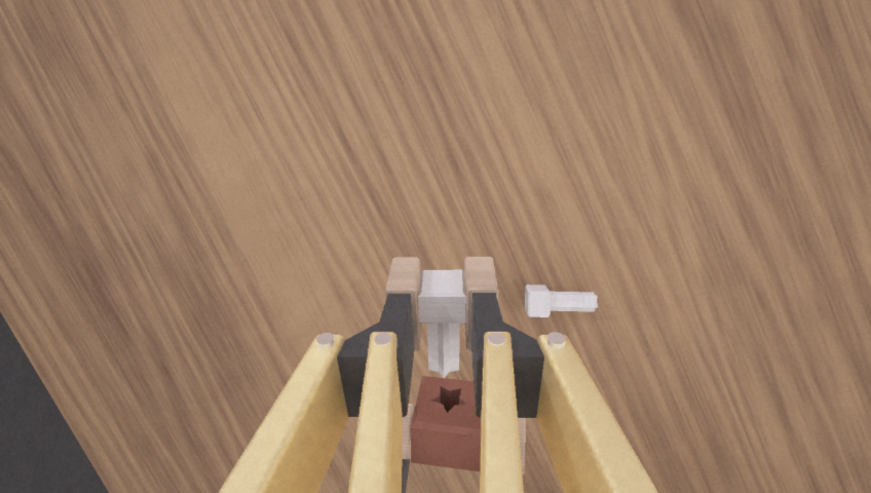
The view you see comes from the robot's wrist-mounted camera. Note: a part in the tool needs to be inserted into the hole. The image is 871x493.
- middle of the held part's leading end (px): (444, 367)
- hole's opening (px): (449, 397)
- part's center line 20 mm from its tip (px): (443, 326)
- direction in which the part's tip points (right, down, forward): [0.02, 0.87, 0.50]
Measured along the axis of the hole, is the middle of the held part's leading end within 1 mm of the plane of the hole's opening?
no
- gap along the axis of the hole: 16 mm
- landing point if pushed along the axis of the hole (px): (443, 398)
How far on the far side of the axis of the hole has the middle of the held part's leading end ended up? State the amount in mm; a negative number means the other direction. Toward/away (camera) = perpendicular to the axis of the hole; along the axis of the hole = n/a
-1
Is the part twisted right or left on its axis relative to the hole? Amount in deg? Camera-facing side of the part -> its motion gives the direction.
6° right
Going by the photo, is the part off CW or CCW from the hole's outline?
It's off 6° CCW.
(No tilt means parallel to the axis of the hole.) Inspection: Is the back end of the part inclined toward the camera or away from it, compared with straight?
The back end is inclined 3° toward the camera.
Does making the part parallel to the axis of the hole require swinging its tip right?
no
